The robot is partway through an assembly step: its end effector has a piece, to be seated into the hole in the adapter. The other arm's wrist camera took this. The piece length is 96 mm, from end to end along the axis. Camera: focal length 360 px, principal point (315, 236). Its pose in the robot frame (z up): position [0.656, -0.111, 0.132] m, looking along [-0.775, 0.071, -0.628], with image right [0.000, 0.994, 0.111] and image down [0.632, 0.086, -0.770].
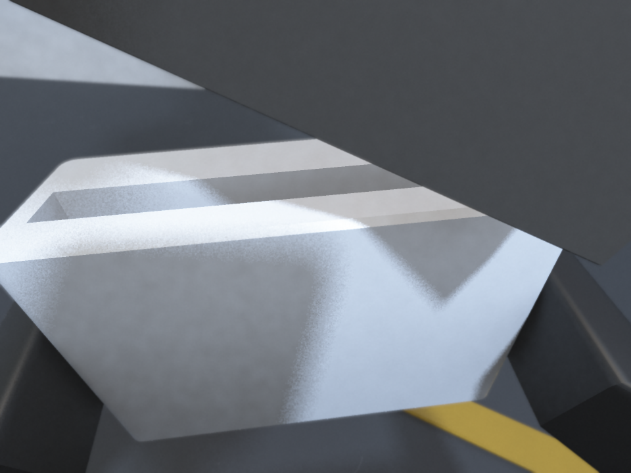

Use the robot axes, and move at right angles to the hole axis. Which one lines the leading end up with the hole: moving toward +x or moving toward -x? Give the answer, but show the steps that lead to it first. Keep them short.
Move to the right ≈ -2.1 mm, along [-0.13, 0.98, 0.15]
Move away from the viewer ≈ 8.3 mm, along [-0.99, -0.12, -0.02]
x: -2.1 × -0.13 + 8.3 × -0.99 = -7.9 mm
Answer: -x
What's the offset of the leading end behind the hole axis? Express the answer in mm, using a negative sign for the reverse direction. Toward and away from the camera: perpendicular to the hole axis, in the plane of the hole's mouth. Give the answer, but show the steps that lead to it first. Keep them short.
Leading end at (286, 110), hole at (276, 185)
Gap along the axis ≈ 13.2 mm
Pushed straight in, it lands at (296, 219)
Its miss has a component of 35.3 px toward the viewer
Scale that way ≈ 4.25 px/mm
Offset = 35.3 / 4.25 = 8.3 mm
Answer: -8.3
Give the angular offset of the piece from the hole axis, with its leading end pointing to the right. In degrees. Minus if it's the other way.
-21
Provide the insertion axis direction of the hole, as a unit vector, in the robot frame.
[0.00, 0.15, -0.99]
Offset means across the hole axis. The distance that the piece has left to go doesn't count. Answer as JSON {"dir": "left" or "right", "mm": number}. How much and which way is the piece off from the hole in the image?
{"dir": "right", "mm": 2.1}
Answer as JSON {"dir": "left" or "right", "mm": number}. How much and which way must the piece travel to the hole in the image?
{"dir": "left", "mm": 2.1}
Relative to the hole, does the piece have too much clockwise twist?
Yes.
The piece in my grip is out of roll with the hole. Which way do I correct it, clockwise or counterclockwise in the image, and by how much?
Counterclockwise, by 23°.
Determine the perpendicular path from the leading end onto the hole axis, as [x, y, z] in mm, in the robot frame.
[-8.0, -3.1, -0.5]
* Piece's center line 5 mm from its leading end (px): (301, 58)
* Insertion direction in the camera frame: [0.04, 0.77, 0.63]
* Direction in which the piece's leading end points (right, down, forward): [-0.31, 0.74, 0.60]
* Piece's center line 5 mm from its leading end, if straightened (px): (281, 55)
